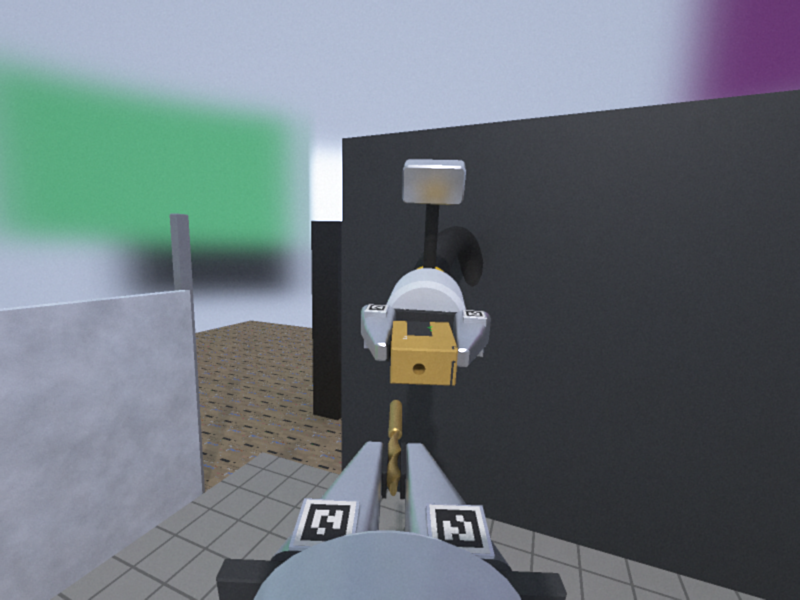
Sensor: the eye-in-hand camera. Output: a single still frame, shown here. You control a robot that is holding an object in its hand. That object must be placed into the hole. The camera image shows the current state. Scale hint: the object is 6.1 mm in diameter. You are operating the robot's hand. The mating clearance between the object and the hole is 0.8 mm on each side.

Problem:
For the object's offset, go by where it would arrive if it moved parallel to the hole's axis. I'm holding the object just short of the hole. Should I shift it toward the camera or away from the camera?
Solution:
I should shift it toward the camera.
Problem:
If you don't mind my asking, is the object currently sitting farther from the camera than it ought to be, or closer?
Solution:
farther
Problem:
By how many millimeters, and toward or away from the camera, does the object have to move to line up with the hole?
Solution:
3 mm toward the camera.
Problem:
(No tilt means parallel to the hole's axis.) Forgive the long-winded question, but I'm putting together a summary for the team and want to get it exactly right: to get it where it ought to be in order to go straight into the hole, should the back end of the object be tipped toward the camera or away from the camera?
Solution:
Away
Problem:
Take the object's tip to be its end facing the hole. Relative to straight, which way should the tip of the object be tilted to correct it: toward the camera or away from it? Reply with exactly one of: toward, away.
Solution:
toward
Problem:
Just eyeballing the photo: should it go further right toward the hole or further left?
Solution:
It should go further right.
